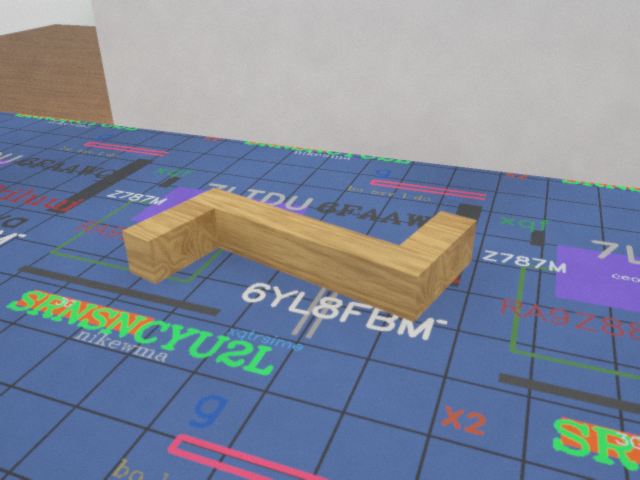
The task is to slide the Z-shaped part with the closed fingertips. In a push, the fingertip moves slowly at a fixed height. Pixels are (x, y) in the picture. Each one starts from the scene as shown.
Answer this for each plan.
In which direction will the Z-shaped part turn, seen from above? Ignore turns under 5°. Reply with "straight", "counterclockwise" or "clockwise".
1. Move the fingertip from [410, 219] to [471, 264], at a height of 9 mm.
clockwise
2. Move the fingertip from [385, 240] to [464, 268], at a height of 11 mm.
clockwise
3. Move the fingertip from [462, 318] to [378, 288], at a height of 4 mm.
straight
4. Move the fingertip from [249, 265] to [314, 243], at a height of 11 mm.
straight
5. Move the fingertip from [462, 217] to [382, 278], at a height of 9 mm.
clockwise
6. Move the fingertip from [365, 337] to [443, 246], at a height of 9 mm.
counterclockwise
